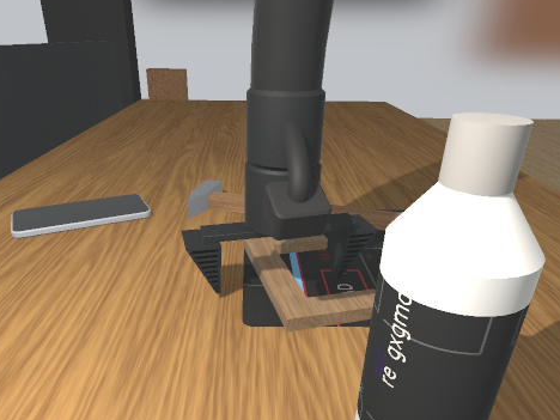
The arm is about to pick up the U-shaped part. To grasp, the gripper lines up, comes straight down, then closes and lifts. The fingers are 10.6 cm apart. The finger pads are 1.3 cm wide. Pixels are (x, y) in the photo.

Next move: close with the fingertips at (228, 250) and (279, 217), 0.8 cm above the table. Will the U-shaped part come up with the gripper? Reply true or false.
false
